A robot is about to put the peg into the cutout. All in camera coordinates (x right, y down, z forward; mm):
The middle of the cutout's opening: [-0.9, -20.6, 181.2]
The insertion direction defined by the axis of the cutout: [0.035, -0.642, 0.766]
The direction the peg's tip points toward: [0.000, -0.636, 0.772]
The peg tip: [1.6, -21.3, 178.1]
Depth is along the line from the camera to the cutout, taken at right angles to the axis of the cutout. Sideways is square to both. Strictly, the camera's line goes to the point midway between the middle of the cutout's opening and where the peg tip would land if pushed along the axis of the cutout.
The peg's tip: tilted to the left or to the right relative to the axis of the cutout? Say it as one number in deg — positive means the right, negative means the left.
-2

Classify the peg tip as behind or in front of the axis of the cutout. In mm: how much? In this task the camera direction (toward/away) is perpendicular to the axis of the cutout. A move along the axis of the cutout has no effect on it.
in front, 2.7 mm

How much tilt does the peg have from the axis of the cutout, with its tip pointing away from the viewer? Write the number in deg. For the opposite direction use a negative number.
1

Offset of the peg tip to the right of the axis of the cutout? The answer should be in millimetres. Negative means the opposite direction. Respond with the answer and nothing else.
2.4
